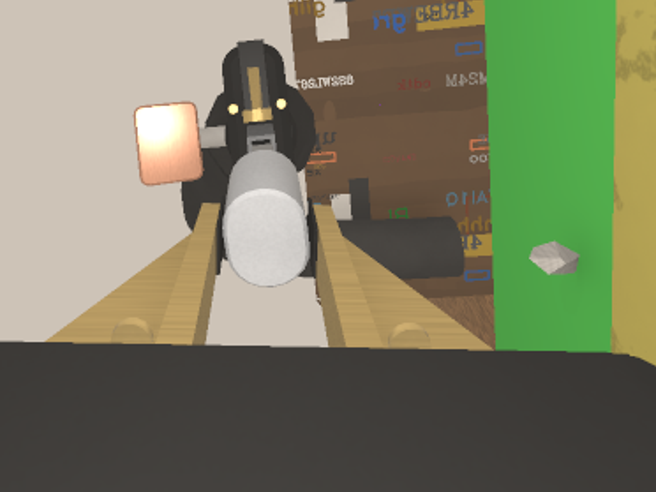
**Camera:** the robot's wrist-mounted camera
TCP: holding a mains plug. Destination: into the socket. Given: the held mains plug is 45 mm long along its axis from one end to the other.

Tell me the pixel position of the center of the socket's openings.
[263, 160]
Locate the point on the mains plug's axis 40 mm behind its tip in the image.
[266, 229]
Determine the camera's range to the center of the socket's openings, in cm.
16.9 cm
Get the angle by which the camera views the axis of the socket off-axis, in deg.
16 degrees
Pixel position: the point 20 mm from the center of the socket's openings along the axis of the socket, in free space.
[264, 178]
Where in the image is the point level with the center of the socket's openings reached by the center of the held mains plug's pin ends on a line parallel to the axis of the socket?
[263, 150]
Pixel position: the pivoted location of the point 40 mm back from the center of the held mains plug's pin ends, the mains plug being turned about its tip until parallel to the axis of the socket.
[270, 215]
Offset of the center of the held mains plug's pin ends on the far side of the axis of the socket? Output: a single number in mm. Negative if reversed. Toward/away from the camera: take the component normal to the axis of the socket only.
-3.4
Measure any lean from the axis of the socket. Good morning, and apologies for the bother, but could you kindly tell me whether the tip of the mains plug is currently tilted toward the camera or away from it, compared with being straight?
Toward
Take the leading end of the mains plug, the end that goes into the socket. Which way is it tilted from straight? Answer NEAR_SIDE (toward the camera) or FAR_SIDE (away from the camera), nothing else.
NEAR_SIDE
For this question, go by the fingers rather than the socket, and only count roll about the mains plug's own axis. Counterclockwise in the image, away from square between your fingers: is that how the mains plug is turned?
Yes
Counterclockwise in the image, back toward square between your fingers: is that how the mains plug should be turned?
No
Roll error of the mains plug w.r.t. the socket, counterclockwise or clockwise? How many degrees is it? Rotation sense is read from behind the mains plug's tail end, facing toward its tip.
counterclockwise, 1 degree
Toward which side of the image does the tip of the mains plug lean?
Right
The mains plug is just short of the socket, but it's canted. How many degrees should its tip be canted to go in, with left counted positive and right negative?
+2°
